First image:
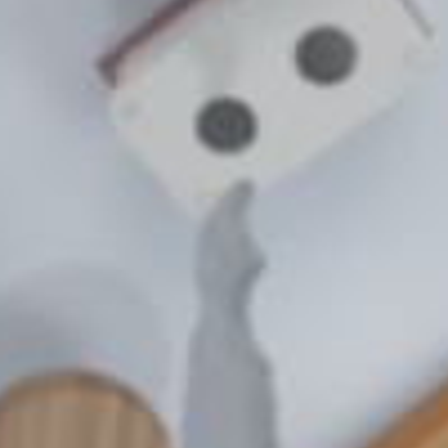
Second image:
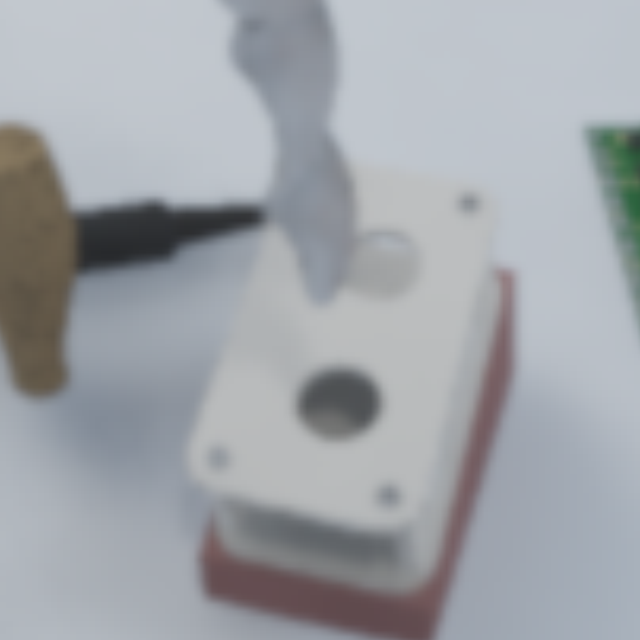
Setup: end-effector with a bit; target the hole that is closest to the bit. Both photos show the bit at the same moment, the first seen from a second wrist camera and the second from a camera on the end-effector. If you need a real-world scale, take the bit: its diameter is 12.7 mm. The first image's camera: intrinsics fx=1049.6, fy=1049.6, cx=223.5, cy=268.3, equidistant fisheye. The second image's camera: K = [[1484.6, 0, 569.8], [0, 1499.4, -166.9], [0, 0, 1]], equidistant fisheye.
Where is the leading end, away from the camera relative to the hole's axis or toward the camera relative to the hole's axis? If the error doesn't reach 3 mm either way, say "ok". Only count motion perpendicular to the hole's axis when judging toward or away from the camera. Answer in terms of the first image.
ok
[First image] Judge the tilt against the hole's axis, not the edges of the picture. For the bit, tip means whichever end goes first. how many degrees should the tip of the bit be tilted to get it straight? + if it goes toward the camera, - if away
-2.2°
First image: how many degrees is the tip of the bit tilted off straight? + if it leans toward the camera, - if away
+2.2°
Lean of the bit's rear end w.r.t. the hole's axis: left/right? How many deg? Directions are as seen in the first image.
left, 0.7°
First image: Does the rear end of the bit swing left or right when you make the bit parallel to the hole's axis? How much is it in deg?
right, 0.7°
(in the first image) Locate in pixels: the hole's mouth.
(226, 127)
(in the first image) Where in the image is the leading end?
(232, 204)
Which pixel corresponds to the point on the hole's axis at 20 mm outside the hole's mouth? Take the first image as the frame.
(226, 159)
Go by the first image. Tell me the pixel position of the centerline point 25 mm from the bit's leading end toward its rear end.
(231, 270)
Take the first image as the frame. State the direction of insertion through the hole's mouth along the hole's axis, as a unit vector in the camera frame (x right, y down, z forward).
[0.00, -0.46, 0.89]
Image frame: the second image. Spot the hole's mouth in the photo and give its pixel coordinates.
(338, 401)
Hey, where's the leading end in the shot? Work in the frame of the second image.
(320, 268)
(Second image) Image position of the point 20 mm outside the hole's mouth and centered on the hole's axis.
(324, 340)
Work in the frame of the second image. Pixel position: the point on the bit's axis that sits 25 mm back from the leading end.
(302, 167)
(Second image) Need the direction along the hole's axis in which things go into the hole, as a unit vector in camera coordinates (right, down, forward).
[-0.02, 0.76, 0.65]
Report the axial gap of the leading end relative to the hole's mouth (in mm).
40 mm
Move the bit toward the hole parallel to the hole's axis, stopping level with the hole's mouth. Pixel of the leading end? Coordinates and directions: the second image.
(347, 402)
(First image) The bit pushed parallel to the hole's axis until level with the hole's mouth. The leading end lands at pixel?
(231, 131)
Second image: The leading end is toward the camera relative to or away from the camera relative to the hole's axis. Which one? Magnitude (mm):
0 mm
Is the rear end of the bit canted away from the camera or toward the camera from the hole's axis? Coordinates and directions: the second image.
toward
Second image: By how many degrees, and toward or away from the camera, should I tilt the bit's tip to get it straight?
2.2 degrees, toward the camera.
